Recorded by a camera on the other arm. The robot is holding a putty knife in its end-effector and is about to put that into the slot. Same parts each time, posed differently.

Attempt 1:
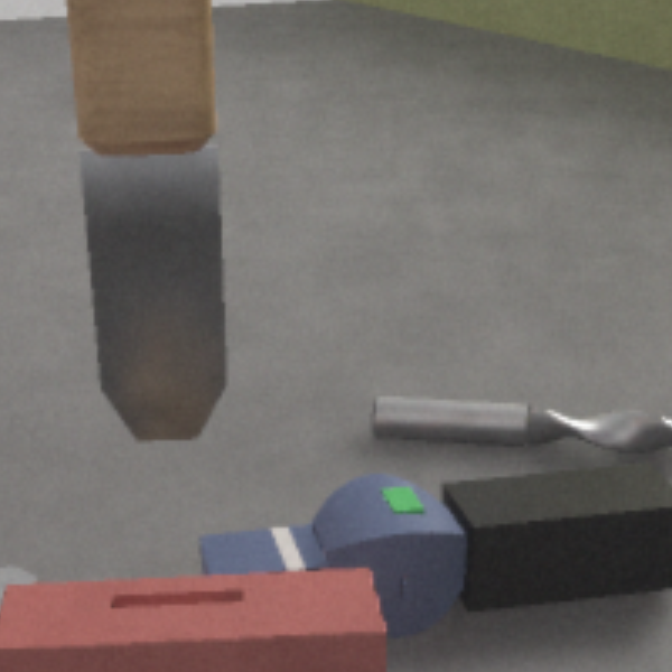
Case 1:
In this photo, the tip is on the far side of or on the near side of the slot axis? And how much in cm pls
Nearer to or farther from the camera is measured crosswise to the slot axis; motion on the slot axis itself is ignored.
0.00 cm
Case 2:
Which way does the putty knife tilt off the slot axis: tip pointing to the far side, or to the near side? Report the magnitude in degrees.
0°
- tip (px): [167, 439]

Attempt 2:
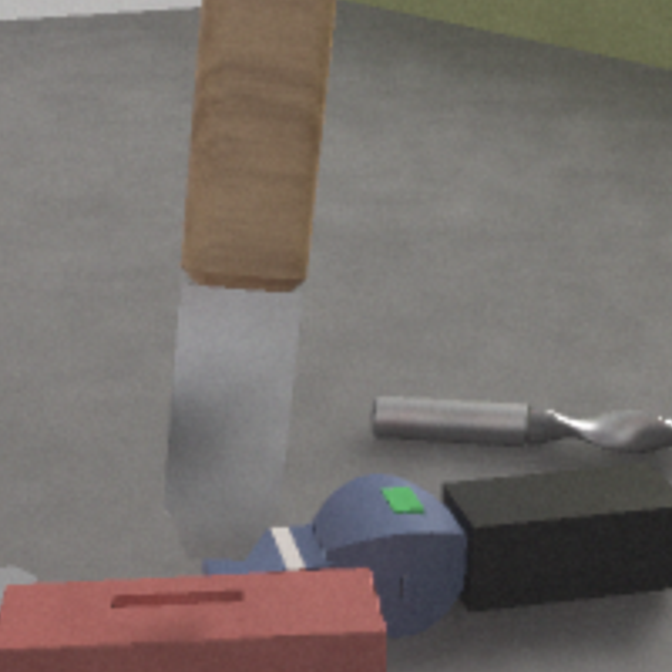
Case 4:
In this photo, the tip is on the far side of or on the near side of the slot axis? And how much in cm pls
near side, 0.04 cm
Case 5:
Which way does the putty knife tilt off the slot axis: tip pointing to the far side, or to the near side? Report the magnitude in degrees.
near side, 13°
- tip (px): [216, 559]

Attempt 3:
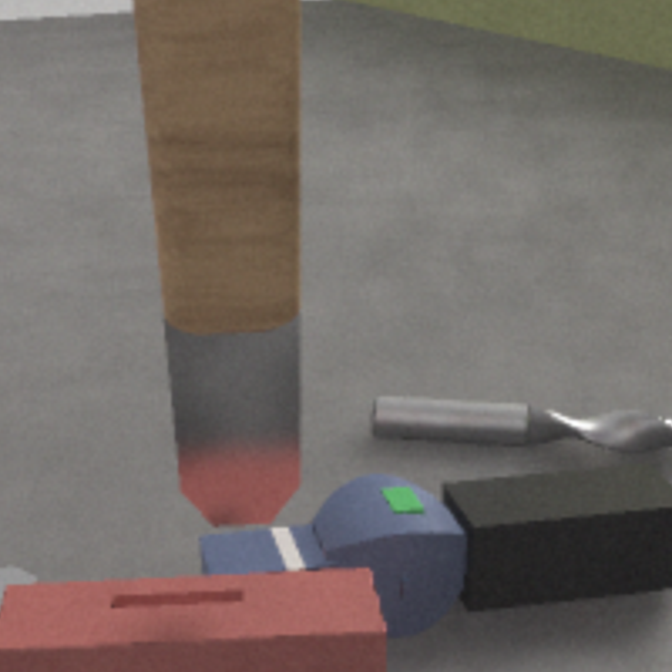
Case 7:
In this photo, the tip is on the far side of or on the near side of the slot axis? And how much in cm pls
far side, 0.42 cm
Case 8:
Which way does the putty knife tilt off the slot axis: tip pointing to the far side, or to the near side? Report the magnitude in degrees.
far side, 20°
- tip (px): [242, 523]

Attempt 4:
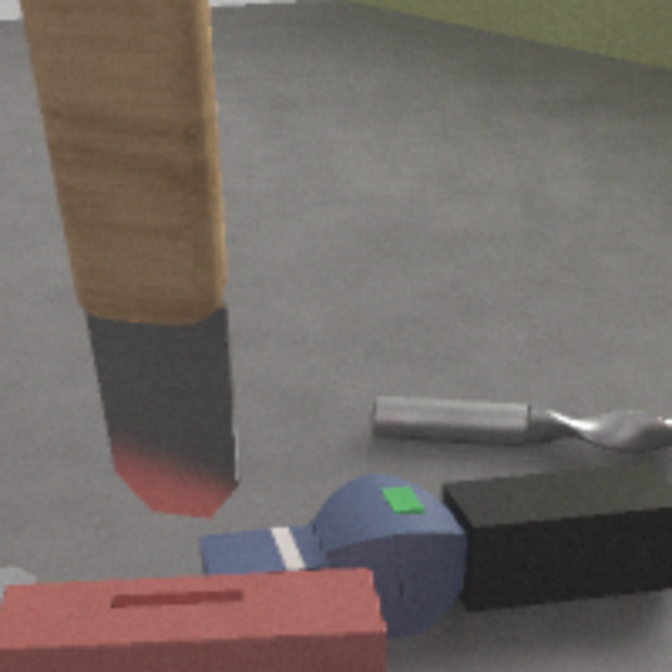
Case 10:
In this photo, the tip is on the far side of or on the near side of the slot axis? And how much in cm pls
near side, 0.33 cm
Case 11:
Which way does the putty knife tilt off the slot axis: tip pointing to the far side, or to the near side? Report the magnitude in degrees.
far side, 23°
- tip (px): [181, 513]

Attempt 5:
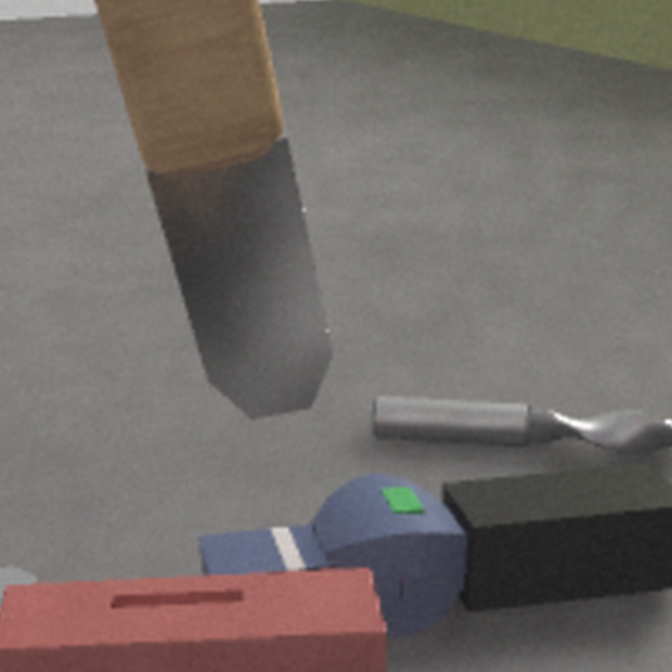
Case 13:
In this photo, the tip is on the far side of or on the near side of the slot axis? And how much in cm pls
far side, 0.06 cm
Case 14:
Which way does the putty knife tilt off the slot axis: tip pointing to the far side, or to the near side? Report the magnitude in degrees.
far side, 15°
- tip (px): [281, 412]

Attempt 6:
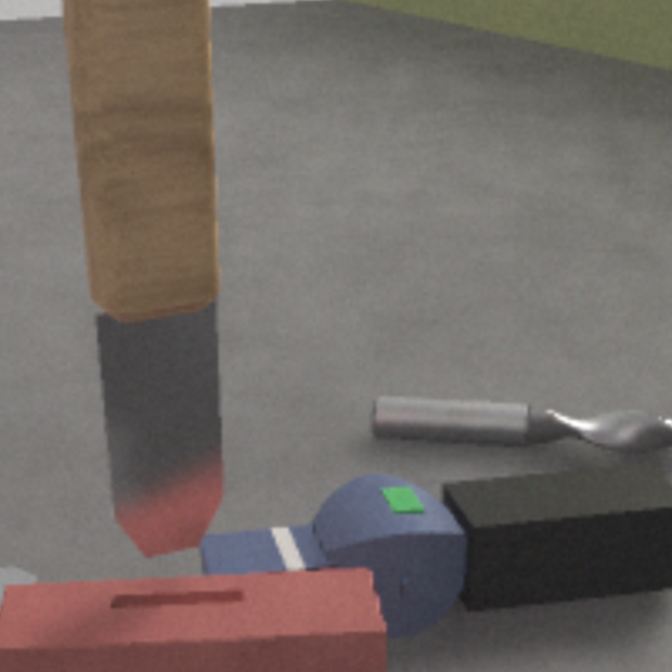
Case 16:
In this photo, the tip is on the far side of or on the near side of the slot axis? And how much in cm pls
far side, 0.74 cm
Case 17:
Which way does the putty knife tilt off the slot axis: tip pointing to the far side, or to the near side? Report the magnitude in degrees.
far side, 3°
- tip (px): [171, 551]

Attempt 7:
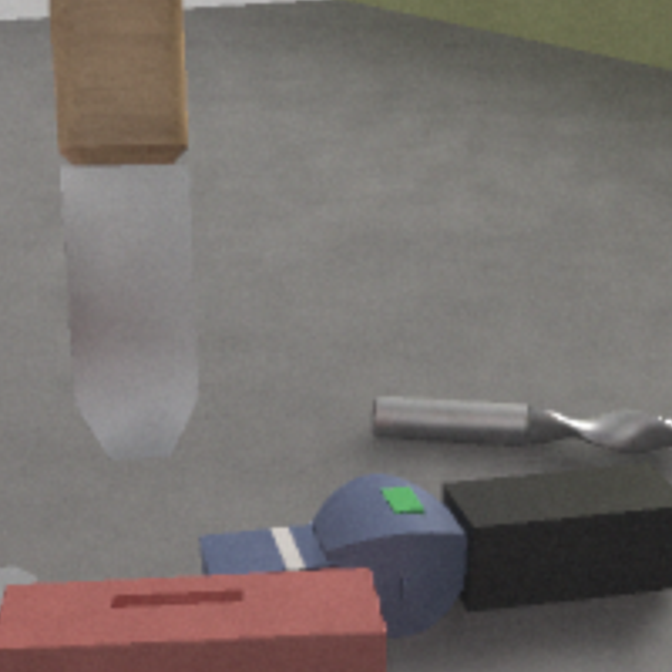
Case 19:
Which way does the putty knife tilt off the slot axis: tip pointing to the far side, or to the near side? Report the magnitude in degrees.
near side, 16°
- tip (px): [140, 457]
